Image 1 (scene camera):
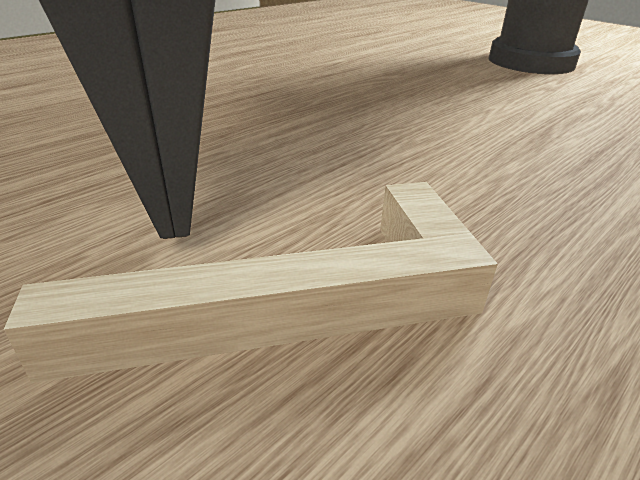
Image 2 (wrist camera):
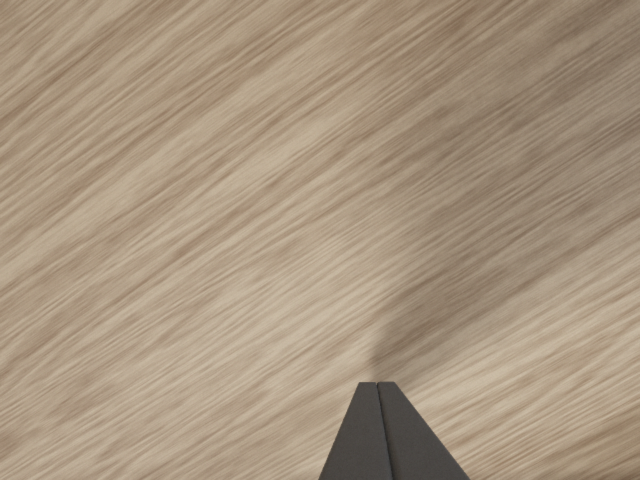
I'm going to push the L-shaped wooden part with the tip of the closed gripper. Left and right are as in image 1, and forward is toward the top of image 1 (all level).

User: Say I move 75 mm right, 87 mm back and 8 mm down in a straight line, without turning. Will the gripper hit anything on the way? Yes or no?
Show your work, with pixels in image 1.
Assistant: Path of the gripper's tip: (175, 229) to (350, 409)
Height above the table: 10 mm to 2 mm
After 45 mm, a finger hits the L-shaped wooden part at (251, 259).
Answer: Yes
